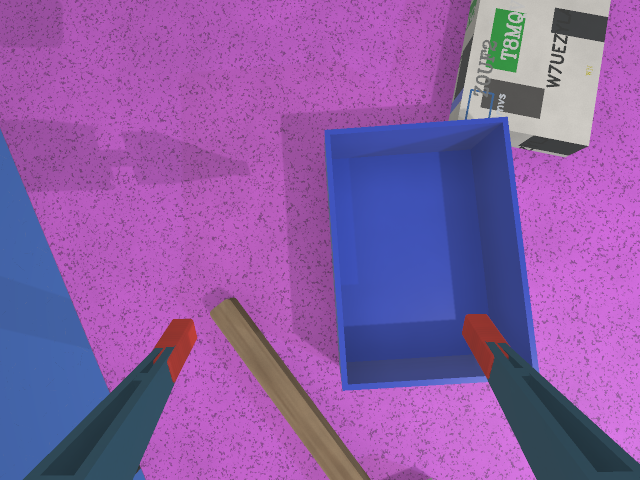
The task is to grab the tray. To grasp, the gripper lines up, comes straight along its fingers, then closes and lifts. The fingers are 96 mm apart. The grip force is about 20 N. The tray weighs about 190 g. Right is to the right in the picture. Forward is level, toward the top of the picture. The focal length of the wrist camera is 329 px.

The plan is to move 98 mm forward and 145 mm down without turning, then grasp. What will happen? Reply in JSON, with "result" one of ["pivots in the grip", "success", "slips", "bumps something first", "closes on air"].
{"result": "success"}

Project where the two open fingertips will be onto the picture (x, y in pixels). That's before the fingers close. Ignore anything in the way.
[269, 177] and [385, 174]

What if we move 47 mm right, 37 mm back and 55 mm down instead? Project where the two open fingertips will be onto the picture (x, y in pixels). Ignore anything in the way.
[325, 383] and [514, 381]

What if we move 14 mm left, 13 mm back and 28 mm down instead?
[188, 348] and [405, 345]
